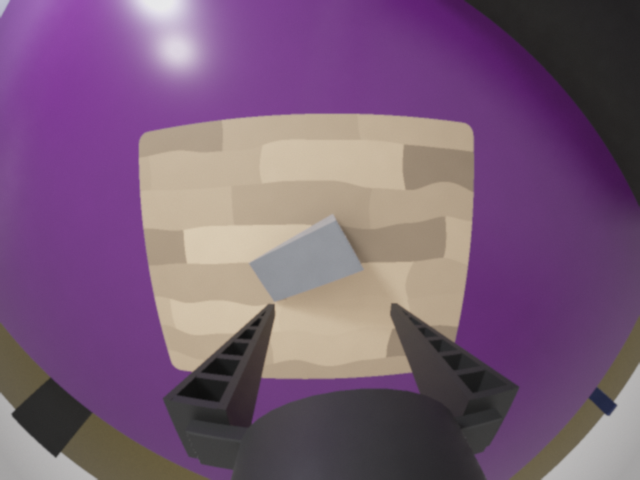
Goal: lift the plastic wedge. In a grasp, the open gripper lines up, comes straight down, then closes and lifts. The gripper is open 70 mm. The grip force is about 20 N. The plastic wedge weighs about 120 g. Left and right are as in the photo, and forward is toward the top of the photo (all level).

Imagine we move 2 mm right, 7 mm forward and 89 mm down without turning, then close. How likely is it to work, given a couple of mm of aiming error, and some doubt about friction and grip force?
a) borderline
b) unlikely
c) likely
b

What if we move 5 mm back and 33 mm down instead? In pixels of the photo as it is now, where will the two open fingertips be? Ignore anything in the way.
(282, 295) and (379, 295)

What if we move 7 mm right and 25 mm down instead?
(290, 293) and (391, 292)

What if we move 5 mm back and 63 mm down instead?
(286, 281) and (371, 281)

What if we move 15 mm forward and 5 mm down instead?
(274, 282) and (390, 283)
